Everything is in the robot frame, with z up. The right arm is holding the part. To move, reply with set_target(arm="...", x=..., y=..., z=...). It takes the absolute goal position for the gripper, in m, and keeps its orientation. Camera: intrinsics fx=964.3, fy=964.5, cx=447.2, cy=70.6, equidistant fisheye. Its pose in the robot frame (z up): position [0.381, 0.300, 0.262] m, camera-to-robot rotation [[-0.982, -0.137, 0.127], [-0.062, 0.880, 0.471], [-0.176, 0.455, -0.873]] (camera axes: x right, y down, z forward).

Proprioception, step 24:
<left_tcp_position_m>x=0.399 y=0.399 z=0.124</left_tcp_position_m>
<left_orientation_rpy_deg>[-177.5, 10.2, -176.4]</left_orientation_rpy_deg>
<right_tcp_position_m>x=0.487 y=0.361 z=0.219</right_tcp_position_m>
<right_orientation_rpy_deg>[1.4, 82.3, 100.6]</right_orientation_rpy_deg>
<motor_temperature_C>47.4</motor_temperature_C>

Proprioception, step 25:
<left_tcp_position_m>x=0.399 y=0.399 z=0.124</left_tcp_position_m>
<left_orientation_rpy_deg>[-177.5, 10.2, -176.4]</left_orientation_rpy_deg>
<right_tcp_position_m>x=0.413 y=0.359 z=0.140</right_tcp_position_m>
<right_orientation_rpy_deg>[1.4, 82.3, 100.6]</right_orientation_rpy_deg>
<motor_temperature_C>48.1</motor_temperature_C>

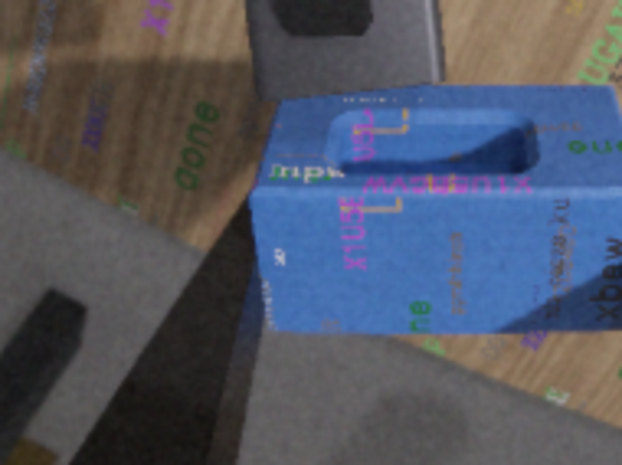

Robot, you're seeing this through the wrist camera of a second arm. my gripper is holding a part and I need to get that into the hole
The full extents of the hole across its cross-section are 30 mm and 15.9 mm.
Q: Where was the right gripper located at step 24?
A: x=0.487 y=0.361 z=0.219
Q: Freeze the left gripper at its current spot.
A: set_target(arm="left", x=0.399, y=0.399, z=0.124)
